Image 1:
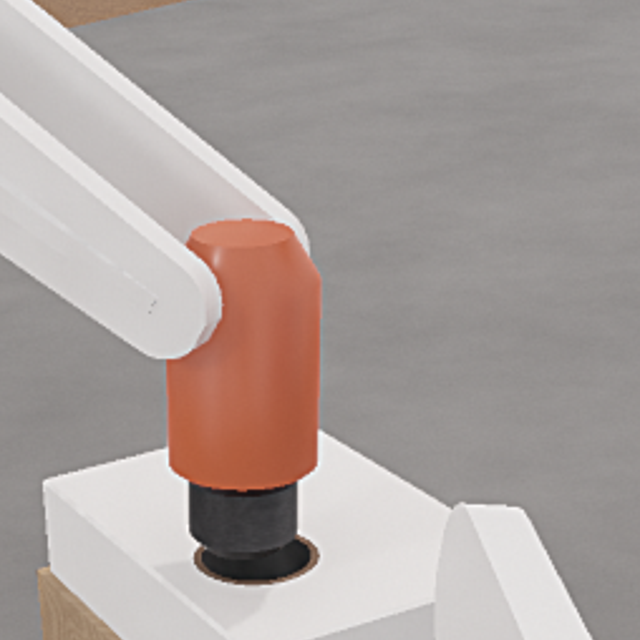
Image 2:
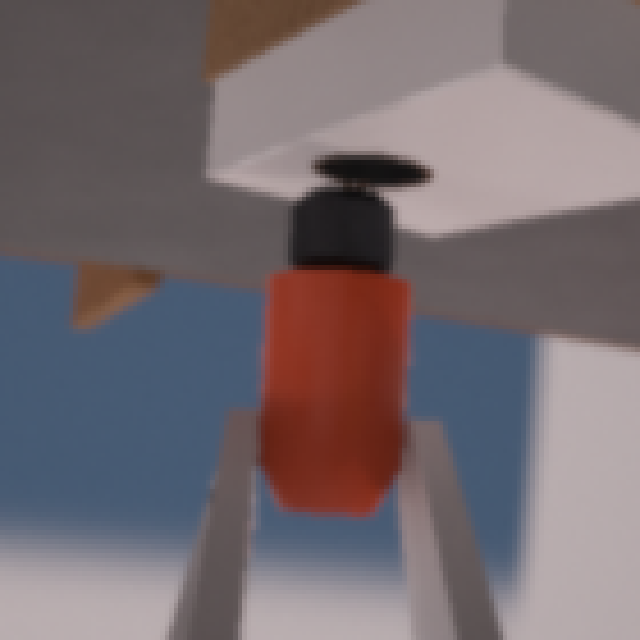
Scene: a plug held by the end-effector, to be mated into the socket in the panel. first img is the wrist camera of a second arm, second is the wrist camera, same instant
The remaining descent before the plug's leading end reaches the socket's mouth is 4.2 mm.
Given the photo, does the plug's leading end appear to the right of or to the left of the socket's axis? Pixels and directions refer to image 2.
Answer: left
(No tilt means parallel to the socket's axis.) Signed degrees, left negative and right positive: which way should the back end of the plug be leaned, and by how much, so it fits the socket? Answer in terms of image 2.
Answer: -2°
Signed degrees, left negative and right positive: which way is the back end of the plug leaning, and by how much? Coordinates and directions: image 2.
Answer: +2°
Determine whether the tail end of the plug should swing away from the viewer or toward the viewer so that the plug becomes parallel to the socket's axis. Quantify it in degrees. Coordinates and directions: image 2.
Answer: 1° toward
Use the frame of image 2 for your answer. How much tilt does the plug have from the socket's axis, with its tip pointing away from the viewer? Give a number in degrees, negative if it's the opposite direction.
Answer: -1
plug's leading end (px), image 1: (242, 543)
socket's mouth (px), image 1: (256, 556)
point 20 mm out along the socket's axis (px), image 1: (251, 439)
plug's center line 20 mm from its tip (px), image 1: (242, 423)
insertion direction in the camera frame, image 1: [0.10, 0.91, 0.41]
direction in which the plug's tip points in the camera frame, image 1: [0.06, 0.91, 0.40]
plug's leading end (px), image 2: (344, 194)
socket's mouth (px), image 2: (372, 171)
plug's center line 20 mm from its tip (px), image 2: (337, 320)
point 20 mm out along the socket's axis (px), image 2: (363, 295)
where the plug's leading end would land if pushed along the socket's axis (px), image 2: (346, 169)
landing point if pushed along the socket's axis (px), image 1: (243, 567)
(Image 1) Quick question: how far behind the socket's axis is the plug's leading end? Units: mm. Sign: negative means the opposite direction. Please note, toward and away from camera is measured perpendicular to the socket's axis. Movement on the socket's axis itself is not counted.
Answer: -3.8
